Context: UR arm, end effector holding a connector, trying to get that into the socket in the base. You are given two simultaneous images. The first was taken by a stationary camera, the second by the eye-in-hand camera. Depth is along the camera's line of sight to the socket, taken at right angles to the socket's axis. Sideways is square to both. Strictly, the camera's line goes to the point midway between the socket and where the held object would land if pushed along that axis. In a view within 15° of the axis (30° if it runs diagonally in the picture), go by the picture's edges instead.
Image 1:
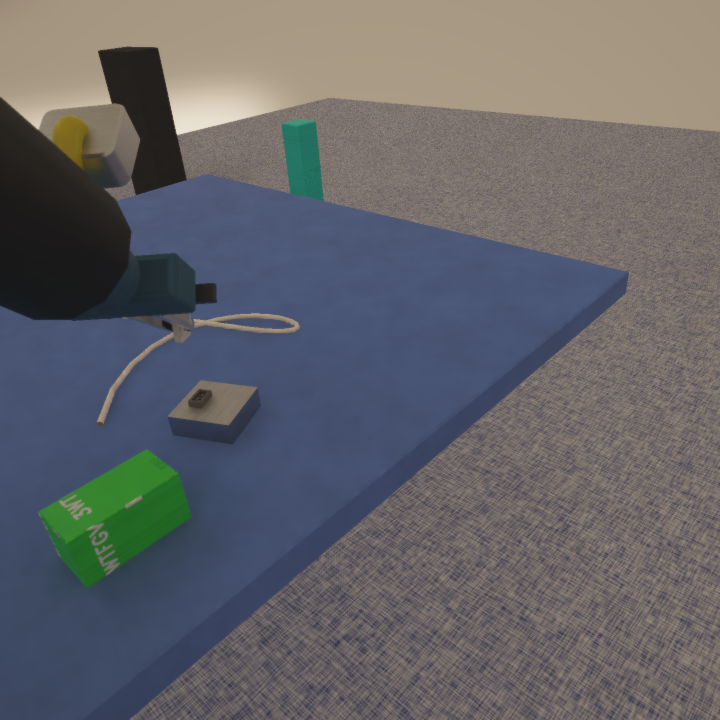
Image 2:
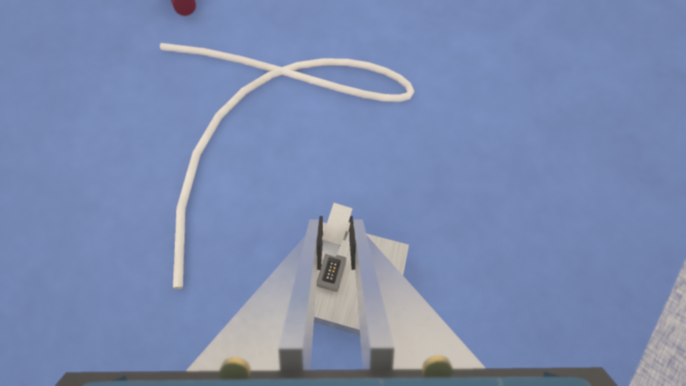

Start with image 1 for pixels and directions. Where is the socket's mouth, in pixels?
(199, 395)
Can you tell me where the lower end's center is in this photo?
(182, 338)
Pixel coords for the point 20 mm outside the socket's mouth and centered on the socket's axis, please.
(194, 375)
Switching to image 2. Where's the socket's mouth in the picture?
(331, 270)
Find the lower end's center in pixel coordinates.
(332, 239)
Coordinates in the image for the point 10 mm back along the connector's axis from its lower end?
(335, 230)
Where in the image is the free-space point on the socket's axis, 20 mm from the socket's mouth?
(331, 258)
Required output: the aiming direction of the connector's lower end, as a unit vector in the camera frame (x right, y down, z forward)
[-0.11, 0.42, 0.90]
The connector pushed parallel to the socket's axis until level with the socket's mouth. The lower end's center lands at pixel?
(332, 278)
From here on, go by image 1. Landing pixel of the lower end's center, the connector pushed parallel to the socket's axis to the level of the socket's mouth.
(198, 398)
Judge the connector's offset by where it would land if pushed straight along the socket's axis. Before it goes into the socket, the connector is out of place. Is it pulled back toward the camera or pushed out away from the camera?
Pulled back
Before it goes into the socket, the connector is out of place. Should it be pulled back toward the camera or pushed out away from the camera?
Pushed out
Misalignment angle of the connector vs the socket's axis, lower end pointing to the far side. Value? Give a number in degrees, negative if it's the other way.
+5
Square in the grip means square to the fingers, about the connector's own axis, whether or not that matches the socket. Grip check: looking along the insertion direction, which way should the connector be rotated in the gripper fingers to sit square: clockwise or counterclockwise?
Counterclockwise
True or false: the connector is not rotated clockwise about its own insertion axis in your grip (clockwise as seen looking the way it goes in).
False
